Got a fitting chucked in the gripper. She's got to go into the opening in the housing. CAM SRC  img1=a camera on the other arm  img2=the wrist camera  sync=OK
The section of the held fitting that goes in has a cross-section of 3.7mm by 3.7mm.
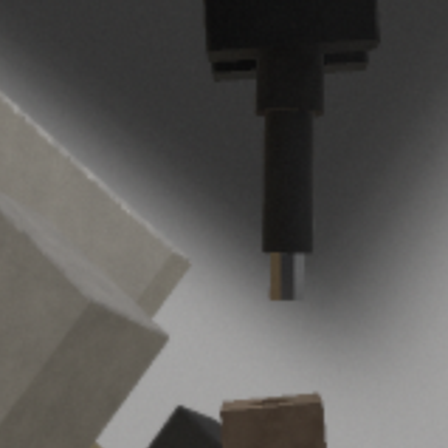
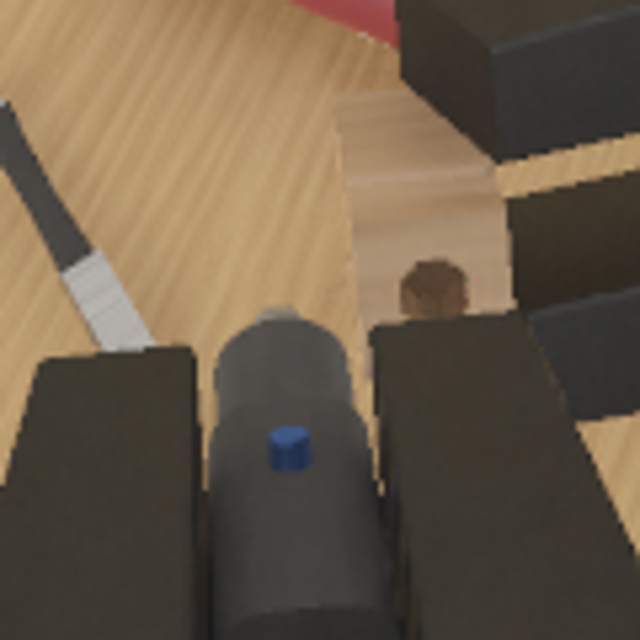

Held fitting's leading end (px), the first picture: (286, 300)
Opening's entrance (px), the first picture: (271, 401)
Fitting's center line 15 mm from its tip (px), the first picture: (288, 154)
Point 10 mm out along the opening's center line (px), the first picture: (263, 293)
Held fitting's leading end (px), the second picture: (278, 338)
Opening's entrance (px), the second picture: (435, 295)
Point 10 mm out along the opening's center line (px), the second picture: (451, 370)
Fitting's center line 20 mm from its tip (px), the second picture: (291, 480)
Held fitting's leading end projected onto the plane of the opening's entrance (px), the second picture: (273, 272)
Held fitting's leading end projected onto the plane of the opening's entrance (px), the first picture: (293, 390)

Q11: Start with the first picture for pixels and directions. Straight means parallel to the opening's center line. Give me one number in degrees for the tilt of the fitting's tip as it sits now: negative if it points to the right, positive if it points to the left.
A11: +5°

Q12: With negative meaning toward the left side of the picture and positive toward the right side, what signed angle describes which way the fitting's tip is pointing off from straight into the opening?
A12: -5°

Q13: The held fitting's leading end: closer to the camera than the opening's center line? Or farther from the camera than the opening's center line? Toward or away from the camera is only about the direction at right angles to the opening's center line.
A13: Farther
